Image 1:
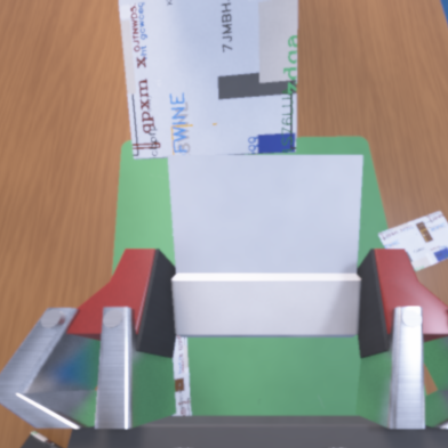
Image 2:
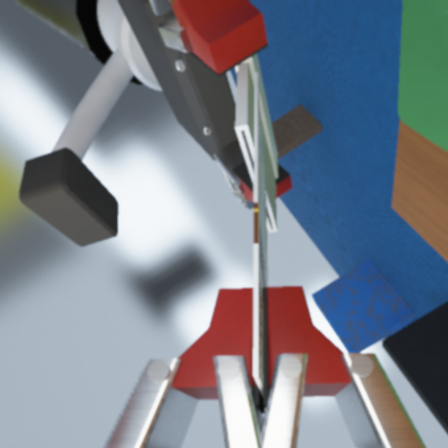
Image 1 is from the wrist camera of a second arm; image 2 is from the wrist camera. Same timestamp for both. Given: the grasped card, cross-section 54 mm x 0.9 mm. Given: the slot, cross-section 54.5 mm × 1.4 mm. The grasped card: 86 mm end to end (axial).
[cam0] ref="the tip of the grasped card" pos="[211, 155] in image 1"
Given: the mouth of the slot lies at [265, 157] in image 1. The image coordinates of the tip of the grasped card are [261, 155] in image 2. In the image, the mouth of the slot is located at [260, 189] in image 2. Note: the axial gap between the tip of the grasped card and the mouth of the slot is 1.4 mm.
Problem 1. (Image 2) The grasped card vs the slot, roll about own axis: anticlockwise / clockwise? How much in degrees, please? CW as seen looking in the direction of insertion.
Clockwise, 9°

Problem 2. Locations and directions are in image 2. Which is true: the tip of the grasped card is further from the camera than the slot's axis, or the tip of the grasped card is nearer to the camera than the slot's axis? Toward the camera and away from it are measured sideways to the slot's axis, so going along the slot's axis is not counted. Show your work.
Image 2: tip at [261, 155], slot at [260, 189]
Image 1: tip at [211, 155], slot at [265, 157]
Let g be the gap along the axis, d the offset away from image 2's camera, and s the offset to the right in image 2
s ≈ 0.7 mm
In image 2 it looks -11.8 mm out along the axis: 0.71 g + 0.71 d = -11.8
In image 1 it looks -17.3 mm across the axis (right is positive): 0.96 d + 0.27 s = -17.3
Solving: g = 1.6 mm, d = -18.2 mm
Final answer: Nearer

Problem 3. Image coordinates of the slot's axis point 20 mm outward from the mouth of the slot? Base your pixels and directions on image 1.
[265, 83]

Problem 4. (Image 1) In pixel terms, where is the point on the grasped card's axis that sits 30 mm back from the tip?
[206, 48]

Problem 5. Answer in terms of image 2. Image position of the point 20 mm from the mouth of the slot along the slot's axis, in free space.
[260, 228]

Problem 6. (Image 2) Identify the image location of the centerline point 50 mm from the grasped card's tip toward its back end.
[263, 273]

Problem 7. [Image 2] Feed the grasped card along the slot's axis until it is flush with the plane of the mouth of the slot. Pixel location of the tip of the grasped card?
[261, 152]

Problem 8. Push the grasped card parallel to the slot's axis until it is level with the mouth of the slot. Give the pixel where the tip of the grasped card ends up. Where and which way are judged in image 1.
[211, 160]
